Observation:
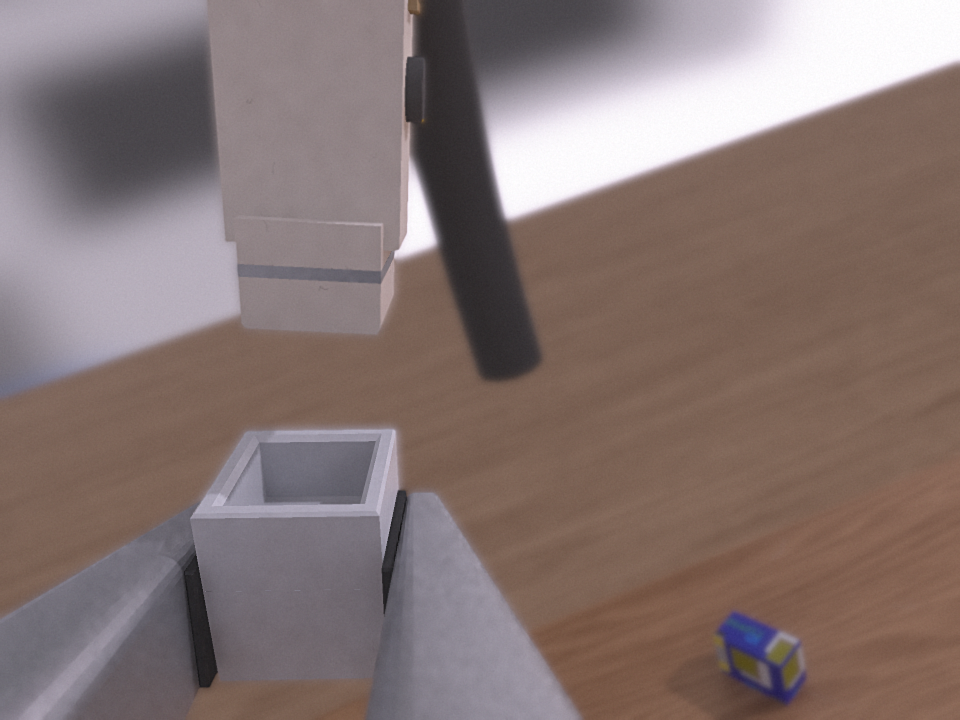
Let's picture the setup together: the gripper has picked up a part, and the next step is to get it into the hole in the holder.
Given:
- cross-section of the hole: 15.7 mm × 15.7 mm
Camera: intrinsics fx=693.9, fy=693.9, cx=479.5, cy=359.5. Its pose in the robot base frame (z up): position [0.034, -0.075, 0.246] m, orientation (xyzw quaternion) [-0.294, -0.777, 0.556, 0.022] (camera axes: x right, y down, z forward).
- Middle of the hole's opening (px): (304, 466)
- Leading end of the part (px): (324, 313)
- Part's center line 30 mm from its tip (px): (318, 45)
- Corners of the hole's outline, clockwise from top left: (258, 437), (375, 436), (359, 500), (220, 502)
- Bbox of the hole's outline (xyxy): [220, 436, 375, 502]
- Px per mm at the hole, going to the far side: 3.9
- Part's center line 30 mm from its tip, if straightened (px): (300, 45)
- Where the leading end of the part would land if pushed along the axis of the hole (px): (336, 445)

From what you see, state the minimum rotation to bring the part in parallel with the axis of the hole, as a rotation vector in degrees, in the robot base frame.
[1, 3, 0]

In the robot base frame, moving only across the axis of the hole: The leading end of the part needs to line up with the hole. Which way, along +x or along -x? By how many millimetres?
+x, 5 mm

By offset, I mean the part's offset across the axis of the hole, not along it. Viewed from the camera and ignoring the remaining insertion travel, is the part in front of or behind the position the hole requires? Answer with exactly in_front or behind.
behind

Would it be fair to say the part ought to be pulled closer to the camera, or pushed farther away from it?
pulled

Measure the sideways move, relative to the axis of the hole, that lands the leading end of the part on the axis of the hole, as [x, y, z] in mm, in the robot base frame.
[5.1, 3.4, 1.0]

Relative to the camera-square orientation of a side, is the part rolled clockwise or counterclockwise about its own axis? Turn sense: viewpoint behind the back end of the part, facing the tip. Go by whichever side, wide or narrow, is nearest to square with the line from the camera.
Clockwise
